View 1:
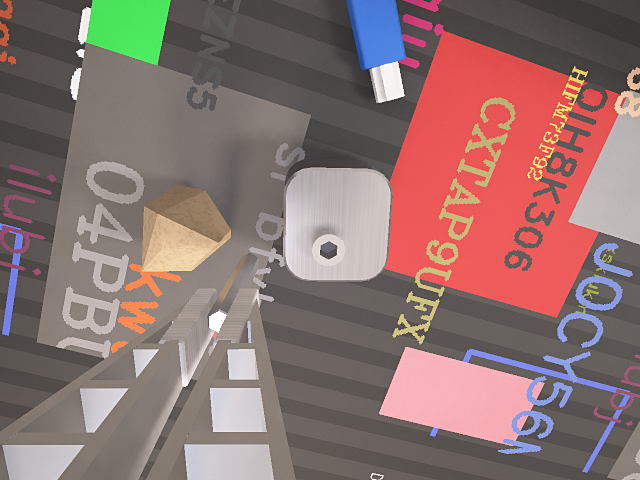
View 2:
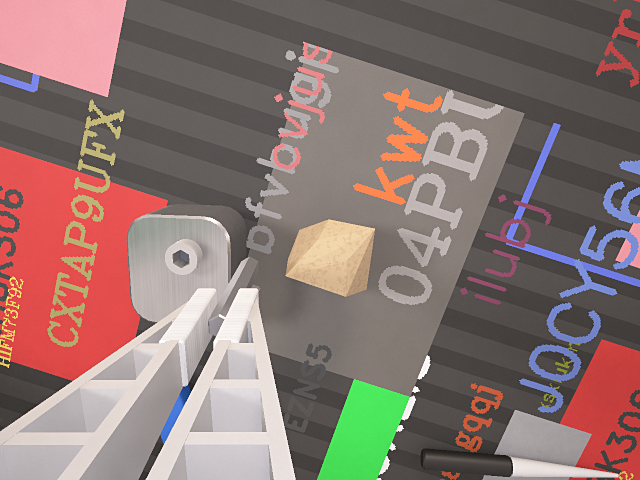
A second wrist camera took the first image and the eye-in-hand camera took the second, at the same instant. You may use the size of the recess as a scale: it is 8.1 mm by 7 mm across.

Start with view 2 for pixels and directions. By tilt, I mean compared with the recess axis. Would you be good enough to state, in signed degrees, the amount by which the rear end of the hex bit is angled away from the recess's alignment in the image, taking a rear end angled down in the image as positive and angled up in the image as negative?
+2°

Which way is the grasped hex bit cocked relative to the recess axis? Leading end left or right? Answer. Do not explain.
left

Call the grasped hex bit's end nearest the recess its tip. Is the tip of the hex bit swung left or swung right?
It's swung left.

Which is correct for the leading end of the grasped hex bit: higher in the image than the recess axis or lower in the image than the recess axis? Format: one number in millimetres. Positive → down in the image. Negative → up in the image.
-1

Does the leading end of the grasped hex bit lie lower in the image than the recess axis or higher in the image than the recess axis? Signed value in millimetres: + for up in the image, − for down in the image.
1

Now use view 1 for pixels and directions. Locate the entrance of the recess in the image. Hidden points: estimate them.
(328,250)

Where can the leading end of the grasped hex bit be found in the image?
(250,261)

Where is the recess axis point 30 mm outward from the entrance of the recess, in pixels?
(334,276)

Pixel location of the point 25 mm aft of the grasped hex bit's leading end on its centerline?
(239,283)

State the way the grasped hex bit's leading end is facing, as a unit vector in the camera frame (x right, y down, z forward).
[0.01, -0.26, 0.97]

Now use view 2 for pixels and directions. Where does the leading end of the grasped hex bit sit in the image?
(250,265)

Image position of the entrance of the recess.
(181,259)

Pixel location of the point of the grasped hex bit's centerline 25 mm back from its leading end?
(239,287)

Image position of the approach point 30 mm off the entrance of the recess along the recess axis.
(151,280)

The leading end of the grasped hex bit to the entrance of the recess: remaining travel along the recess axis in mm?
11 mm

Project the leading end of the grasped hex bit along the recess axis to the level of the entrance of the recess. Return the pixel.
(255,258)

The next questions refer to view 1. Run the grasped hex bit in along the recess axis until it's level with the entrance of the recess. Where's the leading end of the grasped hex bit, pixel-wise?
(252,253)
